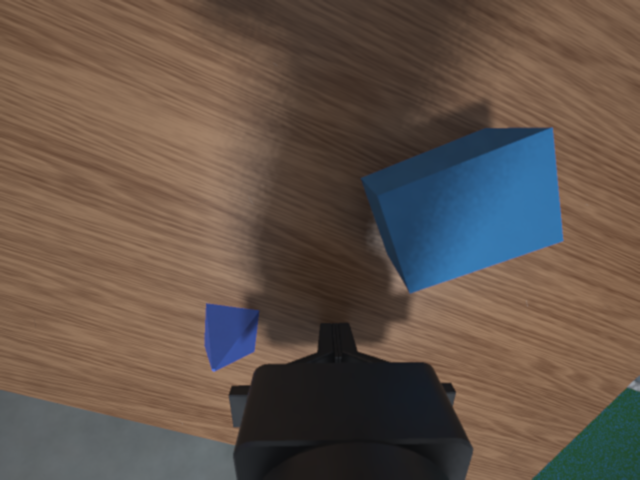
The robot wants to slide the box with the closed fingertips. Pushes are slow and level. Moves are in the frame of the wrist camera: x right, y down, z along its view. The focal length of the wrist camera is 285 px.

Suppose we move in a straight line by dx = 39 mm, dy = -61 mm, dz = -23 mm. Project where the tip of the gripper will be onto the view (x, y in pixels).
(410, 230)

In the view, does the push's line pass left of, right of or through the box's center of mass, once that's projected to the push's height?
Through it

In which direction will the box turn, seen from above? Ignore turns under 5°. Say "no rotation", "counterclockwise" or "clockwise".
no rotation

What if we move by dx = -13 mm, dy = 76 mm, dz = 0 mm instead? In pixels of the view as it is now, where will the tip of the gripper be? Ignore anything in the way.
(313, 455)
